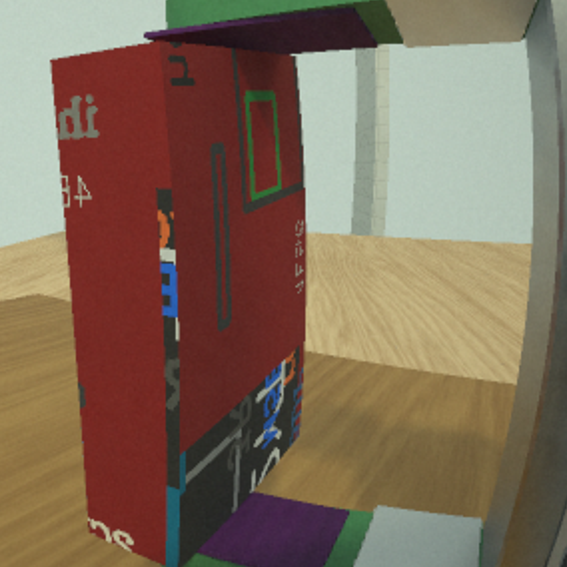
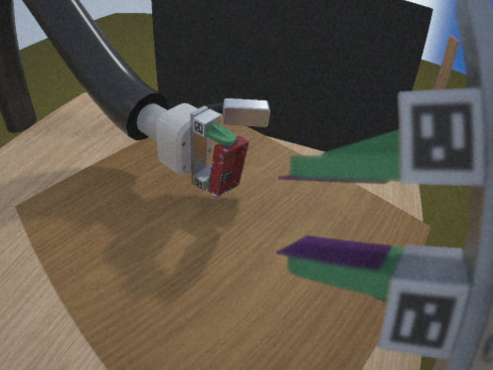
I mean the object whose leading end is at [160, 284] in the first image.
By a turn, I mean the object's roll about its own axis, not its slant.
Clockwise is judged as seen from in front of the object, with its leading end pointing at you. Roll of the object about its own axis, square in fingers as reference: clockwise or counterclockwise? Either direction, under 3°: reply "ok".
Clockwise
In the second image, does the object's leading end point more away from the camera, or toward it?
Toward
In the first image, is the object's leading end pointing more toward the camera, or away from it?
Away
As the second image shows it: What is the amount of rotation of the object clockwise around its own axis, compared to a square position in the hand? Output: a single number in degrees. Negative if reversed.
8
